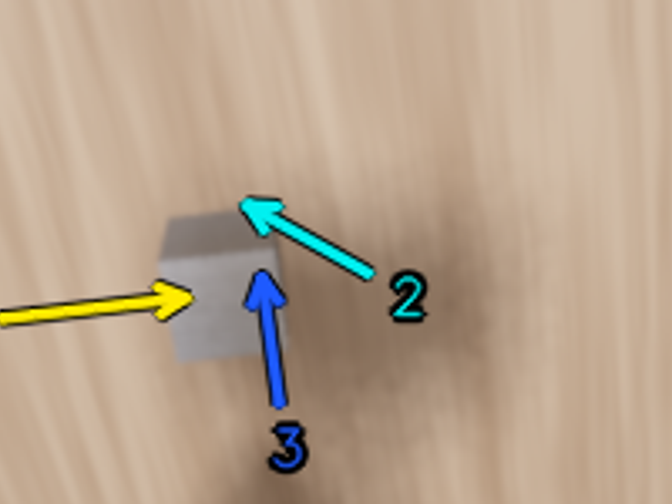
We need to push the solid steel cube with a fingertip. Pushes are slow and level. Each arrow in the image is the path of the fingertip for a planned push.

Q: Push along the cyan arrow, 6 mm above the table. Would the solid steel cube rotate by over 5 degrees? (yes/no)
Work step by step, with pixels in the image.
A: The push goes from (368, 273) to (247, 205).
In the image, it goes mostly left.
The center of mass is at (226, 282). Projected to the push's height, it's at (226, 273).
The push's line passes above the center of mass.
Pushing left, above the center of mass, turns it counterclockwise.
Answer: yes
